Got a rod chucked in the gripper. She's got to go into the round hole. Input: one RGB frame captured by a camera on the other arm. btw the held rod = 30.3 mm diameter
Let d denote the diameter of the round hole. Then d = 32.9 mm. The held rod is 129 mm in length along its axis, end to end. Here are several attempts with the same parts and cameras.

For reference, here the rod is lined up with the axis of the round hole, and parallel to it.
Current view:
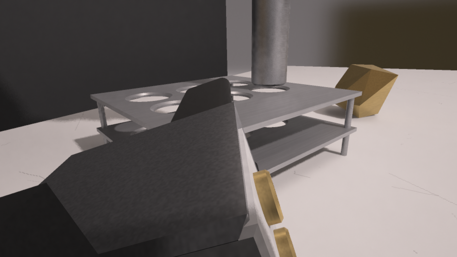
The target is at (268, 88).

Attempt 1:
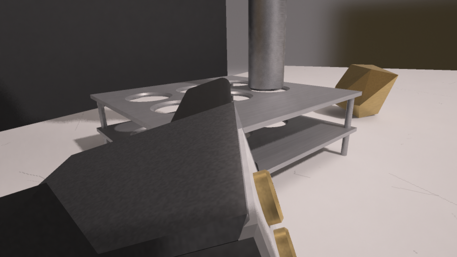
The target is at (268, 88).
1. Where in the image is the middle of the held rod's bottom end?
(265, 88)
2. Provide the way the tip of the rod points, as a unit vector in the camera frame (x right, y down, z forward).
[0.03, 0.95, 0.31]

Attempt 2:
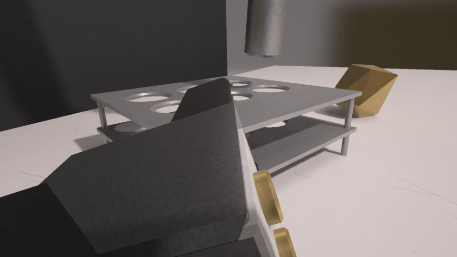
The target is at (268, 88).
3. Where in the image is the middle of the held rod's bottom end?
(261, 55)
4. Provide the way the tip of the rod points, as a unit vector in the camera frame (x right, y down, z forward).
[-0.05, 0.92, 0.40]

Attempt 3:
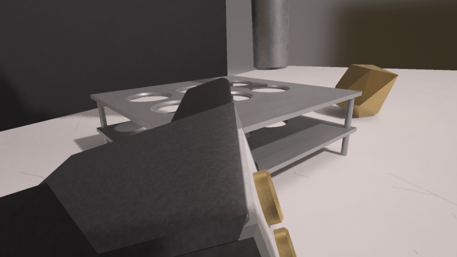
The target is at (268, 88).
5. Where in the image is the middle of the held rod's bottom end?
(270, 68)
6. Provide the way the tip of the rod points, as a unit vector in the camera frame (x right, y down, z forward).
[0.07, 0.95, 0.31]

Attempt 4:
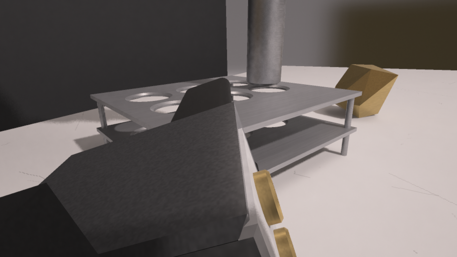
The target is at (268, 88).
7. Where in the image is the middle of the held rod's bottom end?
(263, 82)
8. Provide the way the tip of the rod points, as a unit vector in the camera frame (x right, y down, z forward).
[0.01, 0.93, 0.37]

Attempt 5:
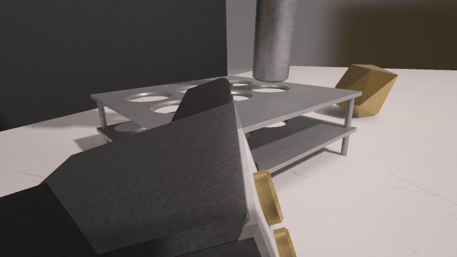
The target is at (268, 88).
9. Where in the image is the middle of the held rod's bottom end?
(270, 78)
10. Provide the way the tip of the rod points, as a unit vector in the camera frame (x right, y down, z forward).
[-0.01, 0.91, 0.42]

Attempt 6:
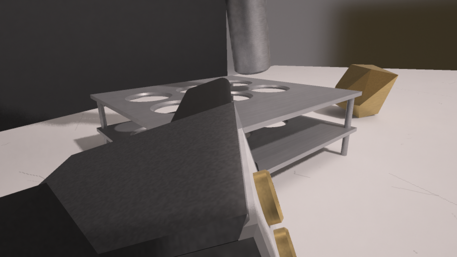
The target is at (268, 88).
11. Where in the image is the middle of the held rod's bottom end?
(252, 69)
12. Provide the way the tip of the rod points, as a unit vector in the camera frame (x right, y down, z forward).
[0.15, 0.87, 0.46]

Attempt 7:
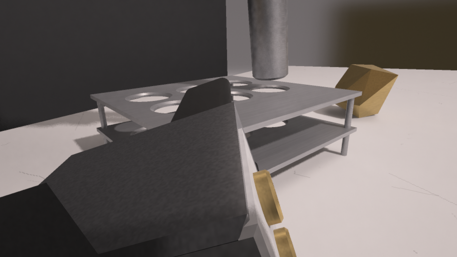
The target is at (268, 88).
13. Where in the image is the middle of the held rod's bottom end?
(270, 76)
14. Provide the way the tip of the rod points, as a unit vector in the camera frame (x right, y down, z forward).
[0.11, 0.91, 0.39]
